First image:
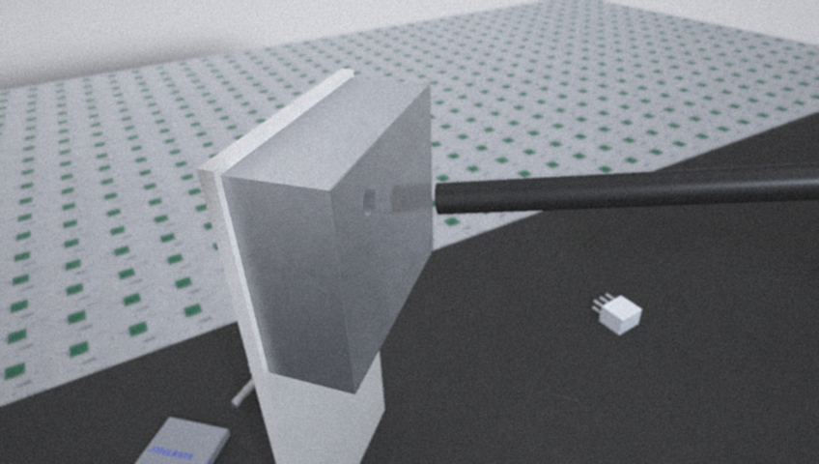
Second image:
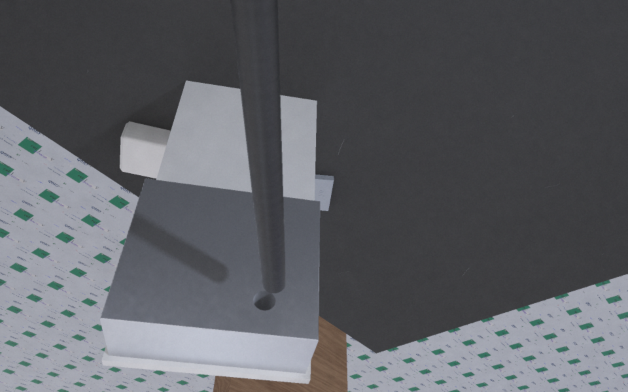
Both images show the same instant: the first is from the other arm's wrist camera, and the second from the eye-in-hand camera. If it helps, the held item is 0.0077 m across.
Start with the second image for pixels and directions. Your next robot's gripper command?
Tilt the held item's tail end 7° to the right and 8° further from the camera, pivoting on its tip. Shift the held item 1.9 mm to the left and 3.9 mm further from the camera. Then slide it straight in.
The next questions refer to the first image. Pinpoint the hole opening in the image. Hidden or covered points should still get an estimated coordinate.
(369, 200)
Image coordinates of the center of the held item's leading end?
(437, 198)
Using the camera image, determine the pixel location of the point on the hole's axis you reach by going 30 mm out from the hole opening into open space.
(485, 217)
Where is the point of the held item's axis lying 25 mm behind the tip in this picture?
(545, 193)
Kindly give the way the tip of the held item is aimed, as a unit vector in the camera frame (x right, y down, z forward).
[-0.97, 0.03, 0.24]
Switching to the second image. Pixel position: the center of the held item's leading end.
(274, 282)
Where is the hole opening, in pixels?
(264, 300)
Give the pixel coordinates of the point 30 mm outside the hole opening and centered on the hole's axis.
(274, 251)
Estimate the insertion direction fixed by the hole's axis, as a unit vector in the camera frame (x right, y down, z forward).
[-0.18, 0.66, 0.73]
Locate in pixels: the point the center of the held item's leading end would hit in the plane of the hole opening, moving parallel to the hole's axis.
(267, 311)
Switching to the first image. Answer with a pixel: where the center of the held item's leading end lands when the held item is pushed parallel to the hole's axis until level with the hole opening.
(365, 188)
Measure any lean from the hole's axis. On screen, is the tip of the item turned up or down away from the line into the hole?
down
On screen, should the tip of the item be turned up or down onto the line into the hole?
up
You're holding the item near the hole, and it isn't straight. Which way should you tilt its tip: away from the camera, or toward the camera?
away
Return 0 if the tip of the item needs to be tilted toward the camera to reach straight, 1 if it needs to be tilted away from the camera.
1
